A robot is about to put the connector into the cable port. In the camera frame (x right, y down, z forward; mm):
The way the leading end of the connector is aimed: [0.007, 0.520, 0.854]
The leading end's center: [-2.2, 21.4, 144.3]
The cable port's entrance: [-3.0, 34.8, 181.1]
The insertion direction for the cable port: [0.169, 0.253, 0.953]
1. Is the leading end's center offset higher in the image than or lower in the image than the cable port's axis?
Higher

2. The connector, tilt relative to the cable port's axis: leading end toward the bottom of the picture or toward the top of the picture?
Down

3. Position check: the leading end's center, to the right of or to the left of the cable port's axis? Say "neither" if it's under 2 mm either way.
Right

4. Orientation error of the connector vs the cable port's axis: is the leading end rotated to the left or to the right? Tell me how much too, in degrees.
Left, 9°
